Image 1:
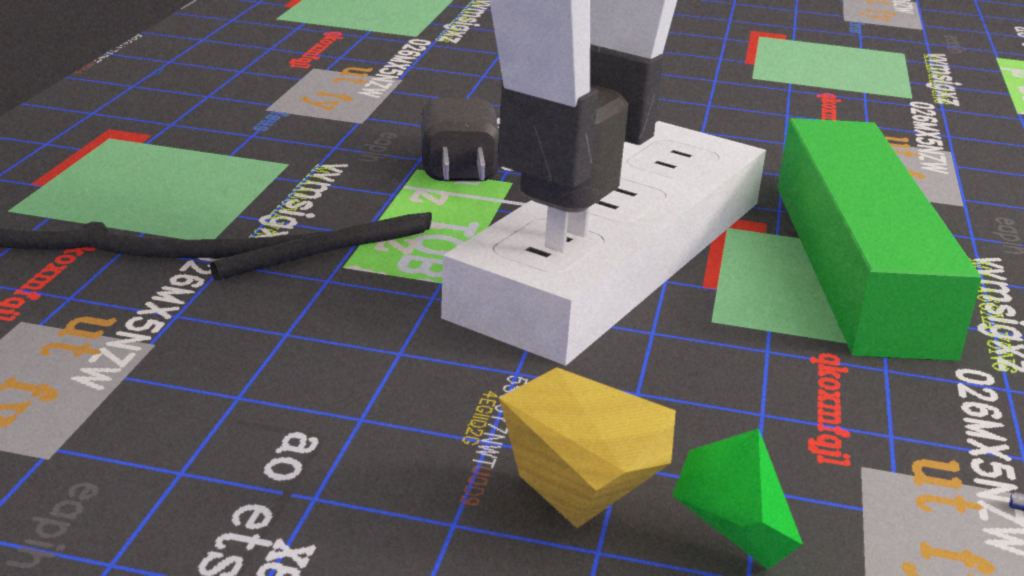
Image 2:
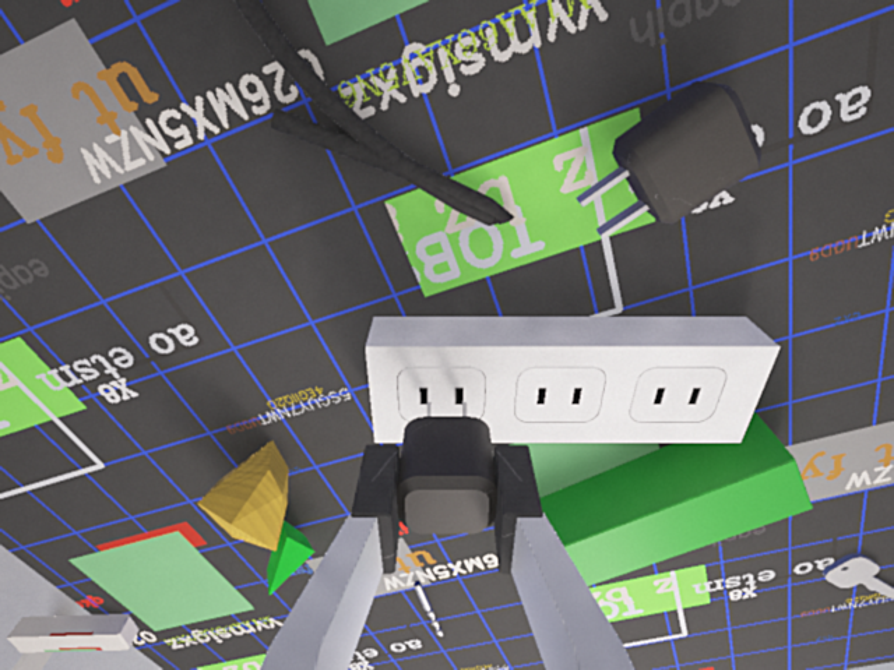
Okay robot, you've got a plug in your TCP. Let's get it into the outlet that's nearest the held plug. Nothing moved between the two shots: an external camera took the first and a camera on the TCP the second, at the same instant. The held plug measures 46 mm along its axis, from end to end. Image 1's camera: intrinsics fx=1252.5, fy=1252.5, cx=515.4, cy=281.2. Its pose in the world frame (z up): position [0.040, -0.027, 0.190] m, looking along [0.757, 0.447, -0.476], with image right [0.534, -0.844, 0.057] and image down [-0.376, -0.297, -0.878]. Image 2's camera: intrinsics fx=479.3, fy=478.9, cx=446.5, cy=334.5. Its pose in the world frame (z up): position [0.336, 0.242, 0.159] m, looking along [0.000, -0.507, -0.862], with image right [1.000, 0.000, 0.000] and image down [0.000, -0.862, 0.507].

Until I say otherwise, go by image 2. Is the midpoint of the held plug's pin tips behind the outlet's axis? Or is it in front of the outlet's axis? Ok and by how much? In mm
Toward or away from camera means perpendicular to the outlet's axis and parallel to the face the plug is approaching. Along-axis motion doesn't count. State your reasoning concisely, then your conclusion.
Image 2: leading end at (446, 407), outlet at (441, 395)
Image 1: leading end at (565, 242), outlet at (549, 244)
Let g be the gap along the axis, d the offset away from image 2's camera, and s the offset to the right in image 2
s ≈ 2.0 mm
In image 2 it looks 4.3 mm out along the axis: 0.61 g + 0.79 d - 0.01 s = 4.3
In image 1 it looks 1.0 mm out along the axis: 0.89 g - 0.22 d + 0.39 s = 1.0
Solving: g = 1.3 mm, d = 4.4 mm
Final answer: behind, 4.4 mm

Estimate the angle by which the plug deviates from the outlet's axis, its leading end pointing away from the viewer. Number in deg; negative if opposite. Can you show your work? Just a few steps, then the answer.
If it were straight, the plug would be seen about 39° from end-on
It's seen about 39° from end-on
Its tail end leans 39 - 39 = 0°
Final answer: 0

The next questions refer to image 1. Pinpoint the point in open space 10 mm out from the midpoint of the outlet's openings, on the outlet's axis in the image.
(551, 214)

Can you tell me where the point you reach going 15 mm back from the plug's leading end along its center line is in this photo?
(569, 196)

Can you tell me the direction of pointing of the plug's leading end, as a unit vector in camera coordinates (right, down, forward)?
[-0.06, 0.88, 0.48]

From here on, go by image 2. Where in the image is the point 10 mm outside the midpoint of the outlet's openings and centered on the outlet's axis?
(441, 413)

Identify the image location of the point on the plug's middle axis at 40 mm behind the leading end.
(446, 495)

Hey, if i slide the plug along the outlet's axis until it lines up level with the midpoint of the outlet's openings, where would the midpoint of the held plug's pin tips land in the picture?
(446, 405)

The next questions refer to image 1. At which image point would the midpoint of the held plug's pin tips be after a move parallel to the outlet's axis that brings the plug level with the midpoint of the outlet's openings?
(565, 246)
